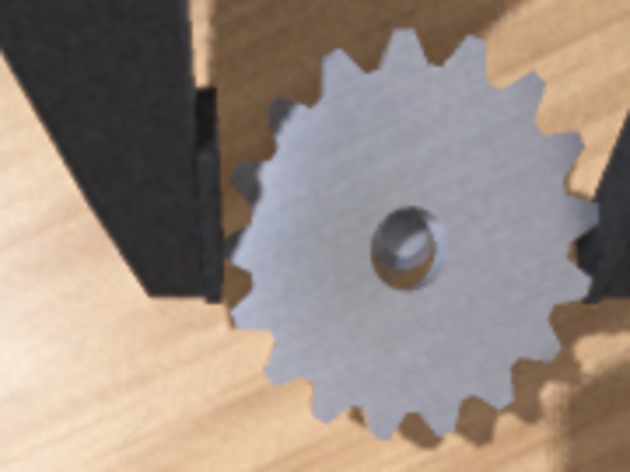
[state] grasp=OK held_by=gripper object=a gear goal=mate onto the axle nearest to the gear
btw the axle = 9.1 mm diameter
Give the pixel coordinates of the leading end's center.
(399, 251)
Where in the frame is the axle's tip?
(404, 231)
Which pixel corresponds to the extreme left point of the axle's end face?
(381, 231)
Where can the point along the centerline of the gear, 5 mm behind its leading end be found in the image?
(404, 250)
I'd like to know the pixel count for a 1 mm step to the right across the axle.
7.5
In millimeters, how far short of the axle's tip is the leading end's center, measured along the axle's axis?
Can't tell exactly from nearly end-on: about 0 to 11 mm. A look from the side would settle it.
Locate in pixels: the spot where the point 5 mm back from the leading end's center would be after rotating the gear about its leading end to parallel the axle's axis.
(407, 245)
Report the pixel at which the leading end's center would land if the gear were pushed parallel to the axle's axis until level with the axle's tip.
(394, 254)
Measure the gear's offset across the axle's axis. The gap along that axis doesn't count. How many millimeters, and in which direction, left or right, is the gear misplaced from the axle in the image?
1.3 mm, left
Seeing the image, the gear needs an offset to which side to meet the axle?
The right
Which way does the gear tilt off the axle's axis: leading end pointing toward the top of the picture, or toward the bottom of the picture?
up
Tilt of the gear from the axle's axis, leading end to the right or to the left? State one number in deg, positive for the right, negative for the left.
4
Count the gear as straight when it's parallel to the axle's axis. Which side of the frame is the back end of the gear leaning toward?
Left
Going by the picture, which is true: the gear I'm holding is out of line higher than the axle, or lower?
lower
